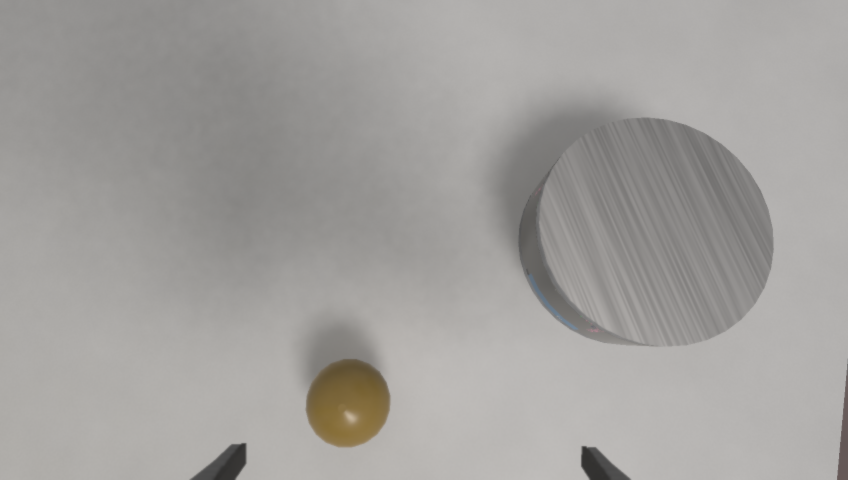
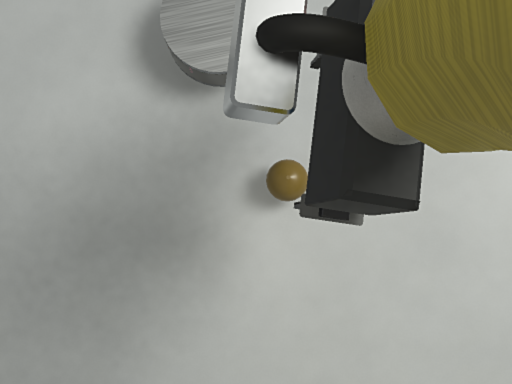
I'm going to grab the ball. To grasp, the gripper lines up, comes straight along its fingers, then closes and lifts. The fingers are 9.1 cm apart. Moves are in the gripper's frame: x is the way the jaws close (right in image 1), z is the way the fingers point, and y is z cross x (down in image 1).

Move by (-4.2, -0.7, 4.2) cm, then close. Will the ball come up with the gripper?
No.
